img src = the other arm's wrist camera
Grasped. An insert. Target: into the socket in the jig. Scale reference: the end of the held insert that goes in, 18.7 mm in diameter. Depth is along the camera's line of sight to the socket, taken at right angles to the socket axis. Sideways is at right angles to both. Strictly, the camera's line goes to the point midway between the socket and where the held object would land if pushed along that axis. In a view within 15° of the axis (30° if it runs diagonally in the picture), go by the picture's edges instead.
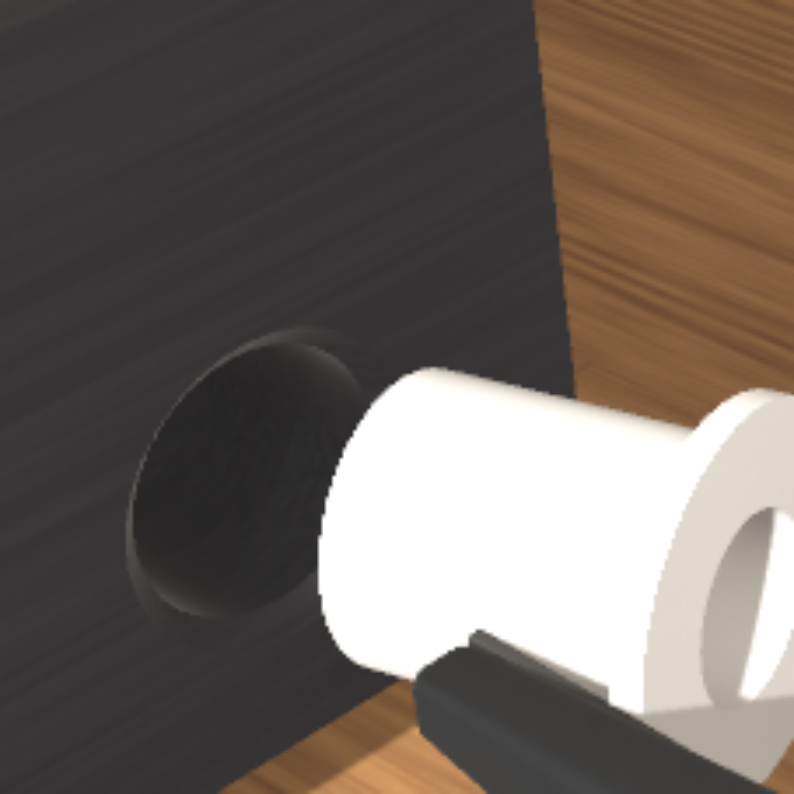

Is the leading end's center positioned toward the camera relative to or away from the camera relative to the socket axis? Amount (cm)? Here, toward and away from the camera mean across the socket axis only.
Toward, 0.6 cm

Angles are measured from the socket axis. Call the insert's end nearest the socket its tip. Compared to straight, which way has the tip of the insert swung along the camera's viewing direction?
Toward the camera

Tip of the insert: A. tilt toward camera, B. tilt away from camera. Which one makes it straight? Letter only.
B

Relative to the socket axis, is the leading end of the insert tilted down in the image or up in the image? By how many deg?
Down, 14 degrees

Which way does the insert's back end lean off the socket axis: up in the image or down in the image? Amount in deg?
Up, 14 degrees

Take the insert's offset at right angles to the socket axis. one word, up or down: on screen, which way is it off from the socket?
up

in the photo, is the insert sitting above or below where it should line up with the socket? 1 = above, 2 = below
1
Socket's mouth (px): [272, 492]
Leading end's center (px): [409, 519]
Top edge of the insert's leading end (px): [459, 376]
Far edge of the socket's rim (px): [360, 543]
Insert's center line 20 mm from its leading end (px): [696, 594]
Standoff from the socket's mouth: 1.7 cm
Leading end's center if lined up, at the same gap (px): [440, 594]
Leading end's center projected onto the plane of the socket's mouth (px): [238, 418]
